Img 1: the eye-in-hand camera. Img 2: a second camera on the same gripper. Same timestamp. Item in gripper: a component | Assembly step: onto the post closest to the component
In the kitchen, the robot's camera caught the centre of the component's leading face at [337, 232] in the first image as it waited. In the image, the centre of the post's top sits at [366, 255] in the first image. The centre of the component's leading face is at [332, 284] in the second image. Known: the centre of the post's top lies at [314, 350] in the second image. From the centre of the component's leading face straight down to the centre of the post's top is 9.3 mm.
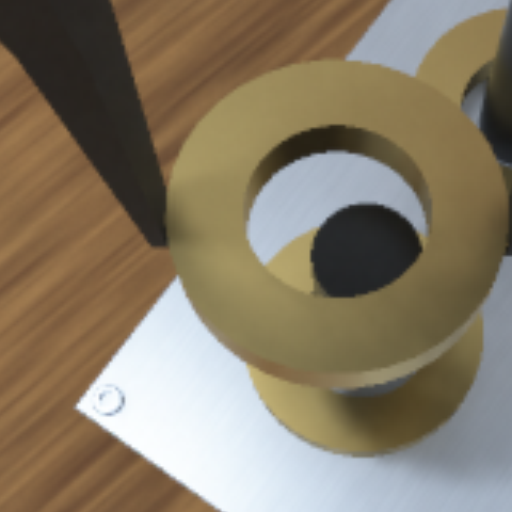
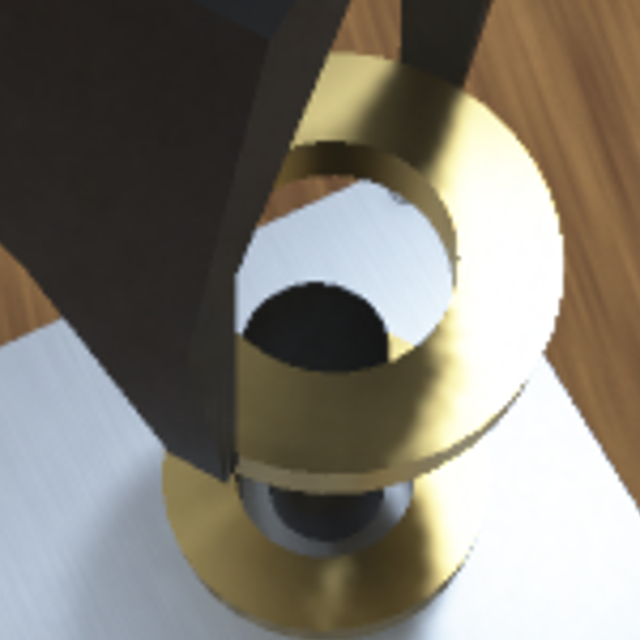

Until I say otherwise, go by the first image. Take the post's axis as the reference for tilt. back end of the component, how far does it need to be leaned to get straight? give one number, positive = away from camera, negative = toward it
-3°
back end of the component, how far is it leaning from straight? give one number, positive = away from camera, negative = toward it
+3°
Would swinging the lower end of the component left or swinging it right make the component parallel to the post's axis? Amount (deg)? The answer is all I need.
1° right
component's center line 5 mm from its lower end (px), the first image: [337, 218]
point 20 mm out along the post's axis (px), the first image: [369, 205]
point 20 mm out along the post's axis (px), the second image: [307, 272]
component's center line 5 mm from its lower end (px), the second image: [333, 265]
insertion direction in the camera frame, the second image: [0.02, 0.30, 0.95]
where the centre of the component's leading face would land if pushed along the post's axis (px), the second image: [334, 319]
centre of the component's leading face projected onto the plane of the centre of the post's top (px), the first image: [338, 254]
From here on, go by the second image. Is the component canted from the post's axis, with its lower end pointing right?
no
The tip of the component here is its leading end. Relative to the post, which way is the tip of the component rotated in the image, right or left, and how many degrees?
Left, 2 degrees
